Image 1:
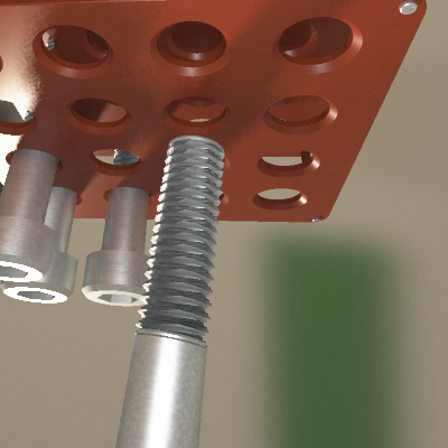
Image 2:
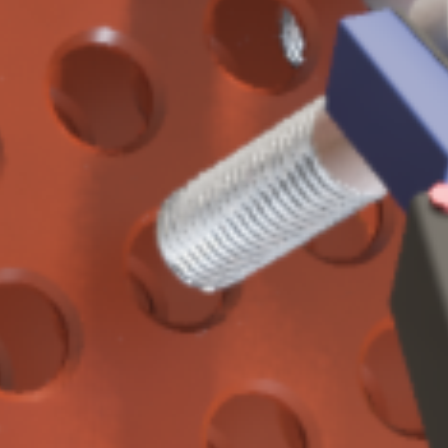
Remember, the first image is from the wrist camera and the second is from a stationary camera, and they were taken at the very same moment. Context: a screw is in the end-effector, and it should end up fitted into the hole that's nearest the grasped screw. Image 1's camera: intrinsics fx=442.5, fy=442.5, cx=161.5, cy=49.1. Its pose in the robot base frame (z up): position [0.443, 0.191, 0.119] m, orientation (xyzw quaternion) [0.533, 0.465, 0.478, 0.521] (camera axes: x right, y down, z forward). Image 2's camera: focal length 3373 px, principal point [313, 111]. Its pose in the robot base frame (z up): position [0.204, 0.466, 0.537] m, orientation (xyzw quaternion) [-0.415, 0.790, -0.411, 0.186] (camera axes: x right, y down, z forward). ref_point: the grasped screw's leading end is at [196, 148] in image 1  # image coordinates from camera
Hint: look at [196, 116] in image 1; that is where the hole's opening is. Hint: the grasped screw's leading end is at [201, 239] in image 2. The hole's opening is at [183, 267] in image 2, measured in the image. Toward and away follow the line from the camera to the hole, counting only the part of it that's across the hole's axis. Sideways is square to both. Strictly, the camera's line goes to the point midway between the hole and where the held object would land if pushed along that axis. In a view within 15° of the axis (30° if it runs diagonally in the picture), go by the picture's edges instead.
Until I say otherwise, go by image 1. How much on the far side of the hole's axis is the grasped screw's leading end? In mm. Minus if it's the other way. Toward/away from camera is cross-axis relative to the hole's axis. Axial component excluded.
2.8

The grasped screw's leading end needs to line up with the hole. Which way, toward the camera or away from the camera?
toward

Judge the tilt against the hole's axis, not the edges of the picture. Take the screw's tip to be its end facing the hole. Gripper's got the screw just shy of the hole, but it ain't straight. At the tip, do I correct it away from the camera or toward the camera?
Away

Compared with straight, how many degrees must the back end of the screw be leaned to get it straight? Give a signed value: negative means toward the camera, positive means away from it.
-2°

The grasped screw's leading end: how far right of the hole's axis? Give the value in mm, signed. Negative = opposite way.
0.1

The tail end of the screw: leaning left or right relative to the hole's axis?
left

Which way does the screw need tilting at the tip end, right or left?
Left
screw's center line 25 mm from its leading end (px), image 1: [186, 221]
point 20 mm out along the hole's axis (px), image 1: [196, 169]
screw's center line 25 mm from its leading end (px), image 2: [268, 197]
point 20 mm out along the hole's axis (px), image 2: [227, 241]
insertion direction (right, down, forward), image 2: [-0.42, 0.27, 0.86]
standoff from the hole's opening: 10.8 mm
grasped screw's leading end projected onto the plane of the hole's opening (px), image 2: [178, 253]
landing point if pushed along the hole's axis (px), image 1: [196, 121]
